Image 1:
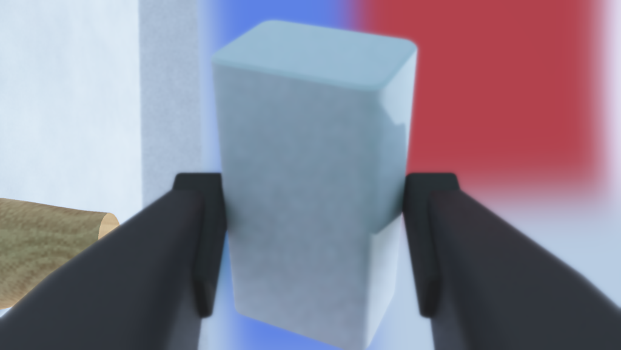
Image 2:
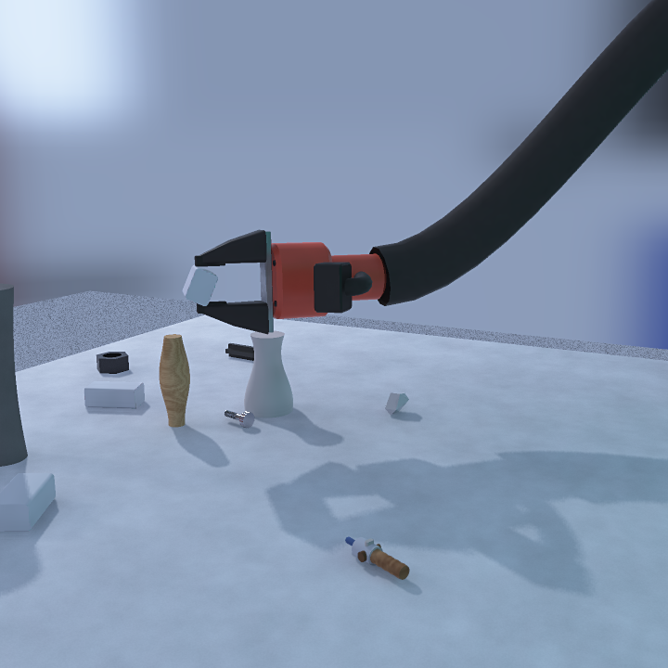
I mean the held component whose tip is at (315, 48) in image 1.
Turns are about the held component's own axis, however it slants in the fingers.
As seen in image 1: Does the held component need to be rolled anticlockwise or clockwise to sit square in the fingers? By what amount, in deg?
23.9° anticlockwise

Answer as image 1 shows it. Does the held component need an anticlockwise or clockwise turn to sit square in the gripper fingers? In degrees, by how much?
23.9° anticlockwise

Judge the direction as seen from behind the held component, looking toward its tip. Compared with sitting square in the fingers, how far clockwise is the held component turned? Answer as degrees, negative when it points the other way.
-23.9

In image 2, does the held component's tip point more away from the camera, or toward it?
Toward
